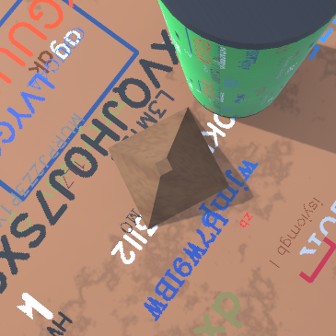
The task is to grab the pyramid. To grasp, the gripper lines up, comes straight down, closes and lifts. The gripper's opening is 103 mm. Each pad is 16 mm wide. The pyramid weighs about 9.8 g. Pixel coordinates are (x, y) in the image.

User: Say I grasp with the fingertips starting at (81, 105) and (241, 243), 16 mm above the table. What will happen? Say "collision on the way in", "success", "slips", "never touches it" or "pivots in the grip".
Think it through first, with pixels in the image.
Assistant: Way in: clear.
The fingers overlap it by 3 mm from their tips.
They meet a corner or a slope.
That's too steep for friction to hold.
Answer: slips
